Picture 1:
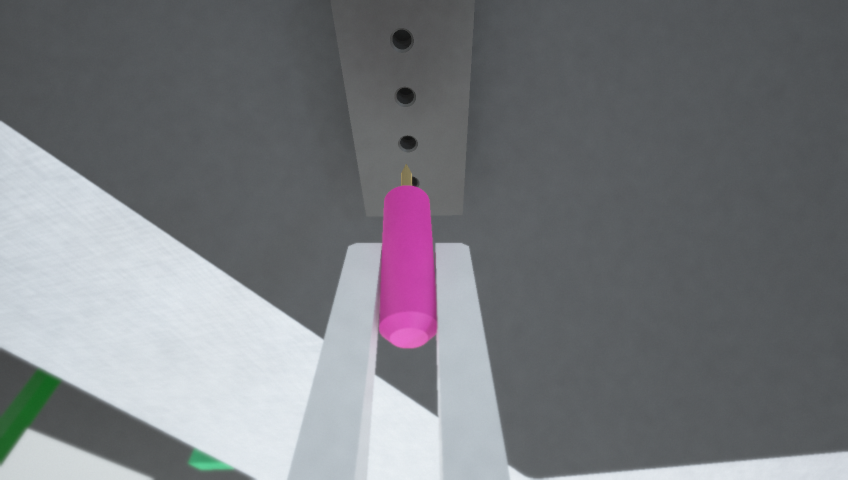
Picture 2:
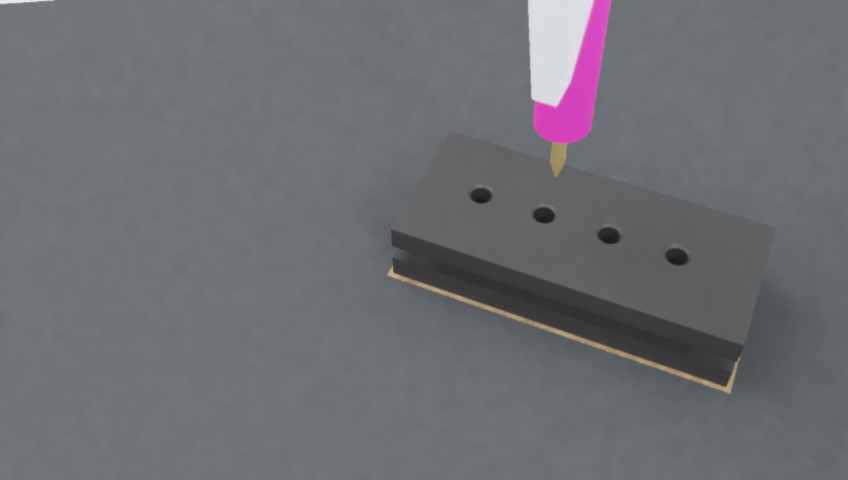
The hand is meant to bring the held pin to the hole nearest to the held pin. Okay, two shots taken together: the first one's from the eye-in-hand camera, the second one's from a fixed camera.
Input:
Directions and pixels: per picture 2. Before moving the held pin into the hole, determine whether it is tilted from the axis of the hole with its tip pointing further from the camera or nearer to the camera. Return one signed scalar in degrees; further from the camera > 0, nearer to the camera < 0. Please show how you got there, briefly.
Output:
If it were straight, the held pin would be seen about 44° from end-on
It's seen about 42° from end-on
Its back end leans 44 - 42 = 2° nearer to the camera, so its tip points further from the camera
=> 2
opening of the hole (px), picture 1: (407, 143)
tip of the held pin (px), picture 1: (406, 164)
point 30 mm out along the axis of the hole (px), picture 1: (404, 216)
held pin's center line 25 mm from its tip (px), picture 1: (407, 232)
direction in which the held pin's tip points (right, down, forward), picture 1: [-0.04, -0.72, 0.69]
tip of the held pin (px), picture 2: (555, 176)
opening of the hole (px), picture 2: (544, 213)
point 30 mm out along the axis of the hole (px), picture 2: (558, 106)
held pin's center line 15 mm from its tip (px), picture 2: (562, 123)
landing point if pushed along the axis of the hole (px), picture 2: (550, 214)
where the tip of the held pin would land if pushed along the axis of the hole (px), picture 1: (407, 140)
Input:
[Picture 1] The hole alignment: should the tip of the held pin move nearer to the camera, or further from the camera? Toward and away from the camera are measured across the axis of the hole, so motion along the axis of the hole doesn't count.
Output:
further
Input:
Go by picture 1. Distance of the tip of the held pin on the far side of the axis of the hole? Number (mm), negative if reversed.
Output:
-1.3
